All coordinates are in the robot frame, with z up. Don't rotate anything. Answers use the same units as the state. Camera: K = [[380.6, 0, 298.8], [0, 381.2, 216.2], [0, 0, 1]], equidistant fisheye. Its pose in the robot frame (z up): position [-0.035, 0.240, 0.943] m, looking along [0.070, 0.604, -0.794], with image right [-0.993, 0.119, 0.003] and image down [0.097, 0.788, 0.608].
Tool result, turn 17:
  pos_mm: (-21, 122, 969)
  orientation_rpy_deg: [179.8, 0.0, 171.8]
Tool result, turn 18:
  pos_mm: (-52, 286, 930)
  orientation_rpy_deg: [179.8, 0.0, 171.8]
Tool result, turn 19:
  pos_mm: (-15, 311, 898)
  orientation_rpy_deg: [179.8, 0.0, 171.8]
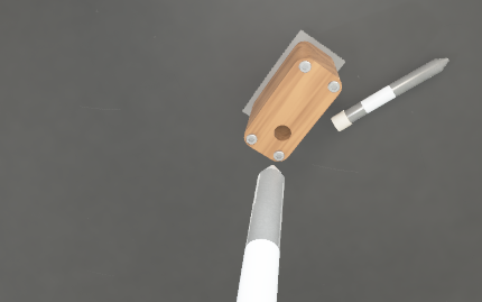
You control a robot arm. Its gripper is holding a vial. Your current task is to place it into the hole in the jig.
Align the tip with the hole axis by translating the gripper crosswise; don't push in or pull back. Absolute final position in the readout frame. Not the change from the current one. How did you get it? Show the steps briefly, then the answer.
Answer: Now at (-15, 311, 898)
Move by (2, 23, 0)
x: -15 + 2 = -13
y: 311 + 23 = 334
z: 898 + 0 = 898
Answer: (-13, 334, 898)

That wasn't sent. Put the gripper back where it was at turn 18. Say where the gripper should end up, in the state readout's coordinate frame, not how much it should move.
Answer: (-52, 286, 930)

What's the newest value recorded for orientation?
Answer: [179.8, 0.0, 171.8]
